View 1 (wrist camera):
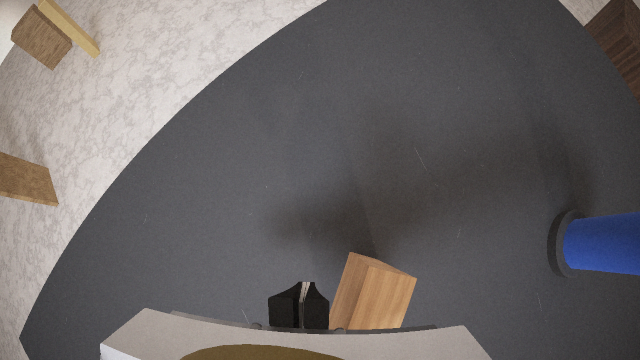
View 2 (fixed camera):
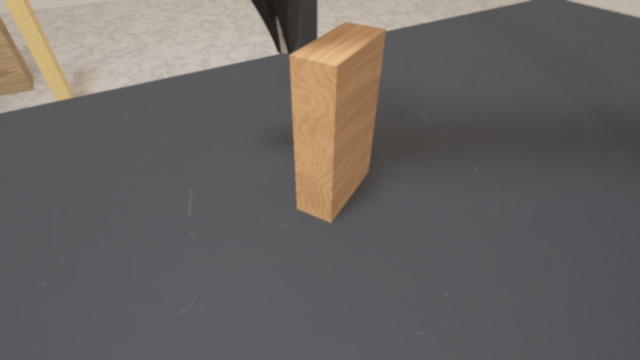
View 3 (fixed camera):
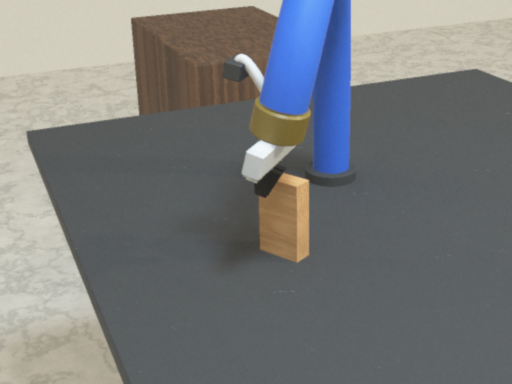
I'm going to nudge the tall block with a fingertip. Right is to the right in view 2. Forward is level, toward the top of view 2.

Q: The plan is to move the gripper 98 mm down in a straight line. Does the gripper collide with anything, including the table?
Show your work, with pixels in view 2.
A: Path of the gripper's tip: [288, 46] to [294, 162]
Height above the table: 105 mm to 7 mm
After 31 mm, the body of the gripper hits the tall block at [366, 44].
Answer: Yes
